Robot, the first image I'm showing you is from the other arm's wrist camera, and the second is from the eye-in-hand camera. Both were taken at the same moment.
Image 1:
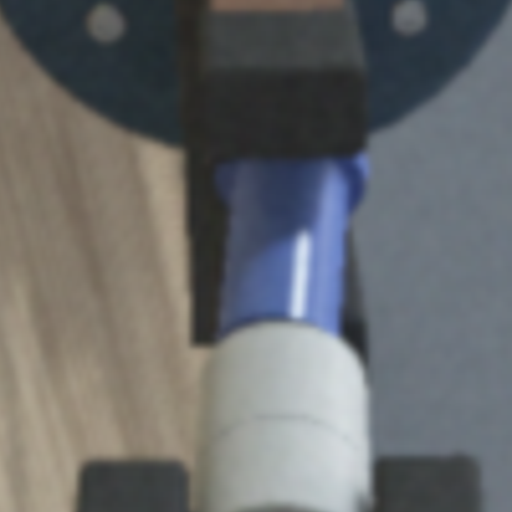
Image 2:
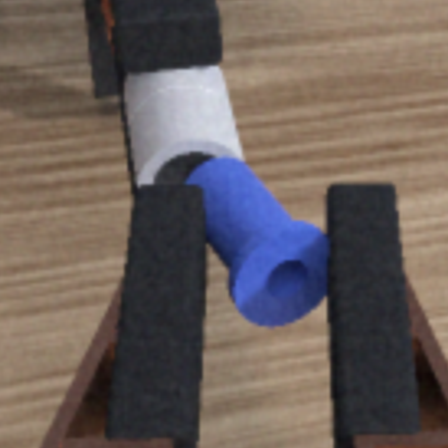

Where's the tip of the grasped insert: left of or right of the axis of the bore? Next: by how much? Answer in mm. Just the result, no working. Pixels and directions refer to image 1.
0 mm

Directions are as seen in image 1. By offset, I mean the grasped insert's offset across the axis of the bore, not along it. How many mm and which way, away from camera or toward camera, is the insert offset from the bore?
3 mm toward the camera.

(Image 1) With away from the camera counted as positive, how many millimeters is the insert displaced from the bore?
-3 mm

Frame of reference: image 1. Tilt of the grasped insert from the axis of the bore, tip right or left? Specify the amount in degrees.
Left, 4 degrees

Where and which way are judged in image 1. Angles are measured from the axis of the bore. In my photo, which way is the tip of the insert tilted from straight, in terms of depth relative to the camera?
Away from the camera

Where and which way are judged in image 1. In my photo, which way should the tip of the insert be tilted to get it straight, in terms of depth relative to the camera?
Toward the camera
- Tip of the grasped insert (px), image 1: (276, 350)
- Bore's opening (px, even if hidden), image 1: (281, 389)
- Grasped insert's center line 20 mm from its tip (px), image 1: (291, 181)
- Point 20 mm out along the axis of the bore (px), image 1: (281, 261)
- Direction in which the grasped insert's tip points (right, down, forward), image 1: [-0.04, 0.81, -0.58]
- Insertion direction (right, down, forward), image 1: [0.03, 0.62, -0.78]
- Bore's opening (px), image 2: (192, 184)
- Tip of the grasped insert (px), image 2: (217, 191)
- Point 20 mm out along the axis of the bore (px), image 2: (211, 281)
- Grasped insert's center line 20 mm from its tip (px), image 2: (280, 270)
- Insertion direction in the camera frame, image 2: [-0.20, -0.59, 0.78]
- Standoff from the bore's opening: 2 mm
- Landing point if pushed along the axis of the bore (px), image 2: (216, 184)
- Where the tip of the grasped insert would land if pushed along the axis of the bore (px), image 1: (276, 361)

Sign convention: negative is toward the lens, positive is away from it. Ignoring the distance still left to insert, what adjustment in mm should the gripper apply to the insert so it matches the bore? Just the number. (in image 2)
-1

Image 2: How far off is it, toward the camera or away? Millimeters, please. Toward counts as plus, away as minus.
-1 mm
